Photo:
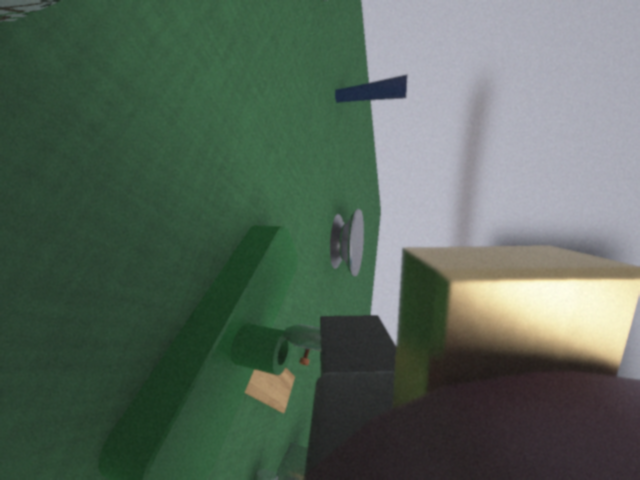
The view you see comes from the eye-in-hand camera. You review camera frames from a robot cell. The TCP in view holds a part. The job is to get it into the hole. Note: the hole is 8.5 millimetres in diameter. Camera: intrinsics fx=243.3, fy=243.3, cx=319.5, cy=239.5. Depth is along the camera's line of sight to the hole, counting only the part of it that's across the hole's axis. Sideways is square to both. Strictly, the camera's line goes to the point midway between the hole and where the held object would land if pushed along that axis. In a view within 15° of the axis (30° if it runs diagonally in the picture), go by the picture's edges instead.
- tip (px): x=286, y=332
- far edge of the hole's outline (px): x=287, y=353
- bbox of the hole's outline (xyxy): [277, 339, 288, 365]
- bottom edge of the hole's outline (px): x=280, y=365
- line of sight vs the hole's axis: 67°
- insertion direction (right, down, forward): [-0.95, -0.06, 0.32]
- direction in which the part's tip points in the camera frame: [-0.95, -0.06, 0.32]
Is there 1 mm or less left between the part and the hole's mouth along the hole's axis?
yes
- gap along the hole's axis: 0.2 mm
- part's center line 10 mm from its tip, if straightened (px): x=312, y=337
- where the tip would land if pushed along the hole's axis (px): x=286, y=332
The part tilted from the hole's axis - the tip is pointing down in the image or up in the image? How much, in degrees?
0°
